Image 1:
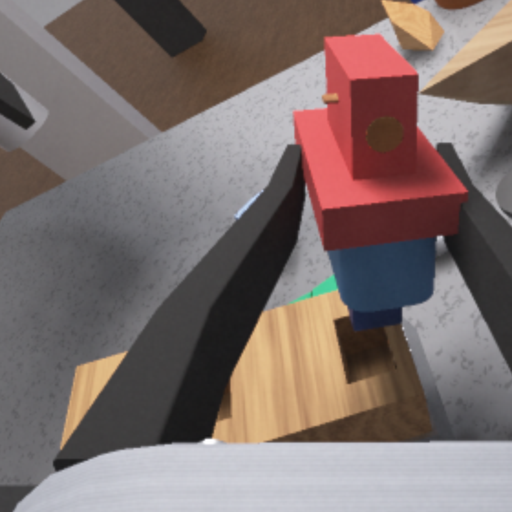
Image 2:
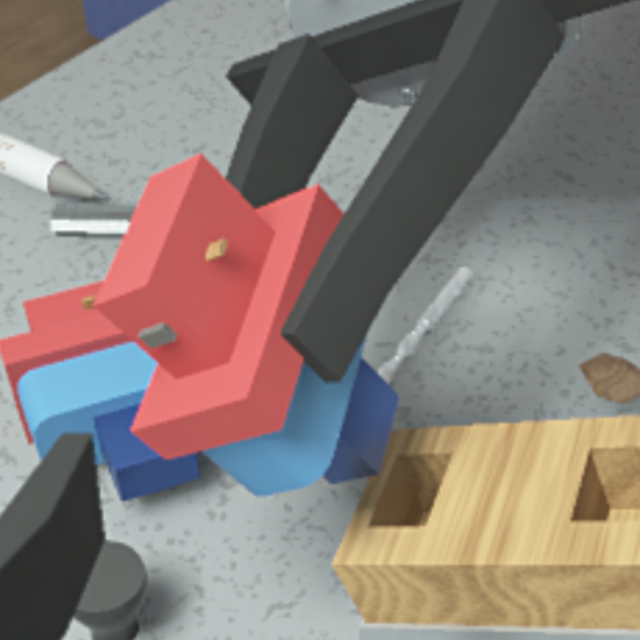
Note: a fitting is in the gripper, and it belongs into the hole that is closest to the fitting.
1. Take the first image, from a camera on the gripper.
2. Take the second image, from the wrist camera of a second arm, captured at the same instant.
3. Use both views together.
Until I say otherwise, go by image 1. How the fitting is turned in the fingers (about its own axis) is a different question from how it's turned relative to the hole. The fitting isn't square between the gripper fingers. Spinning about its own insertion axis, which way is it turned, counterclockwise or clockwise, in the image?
counterclockwise
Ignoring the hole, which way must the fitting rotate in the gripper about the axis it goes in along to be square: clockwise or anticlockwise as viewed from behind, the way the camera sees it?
clockwise
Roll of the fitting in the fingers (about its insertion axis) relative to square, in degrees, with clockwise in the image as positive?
-12°
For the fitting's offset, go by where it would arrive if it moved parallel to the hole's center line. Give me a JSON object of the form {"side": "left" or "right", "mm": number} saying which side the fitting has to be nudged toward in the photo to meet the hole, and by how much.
{"side": "left", "mm": 5}
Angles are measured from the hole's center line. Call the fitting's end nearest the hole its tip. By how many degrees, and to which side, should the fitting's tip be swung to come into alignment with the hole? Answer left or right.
12 degrees, right
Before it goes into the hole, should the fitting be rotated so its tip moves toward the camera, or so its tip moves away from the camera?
It should be rotated so its tip moves away from the camera.
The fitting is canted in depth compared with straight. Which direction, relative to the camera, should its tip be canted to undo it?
Away from the camera
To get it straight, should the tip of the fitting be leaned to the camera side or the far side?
Lean it 10° to the far side.
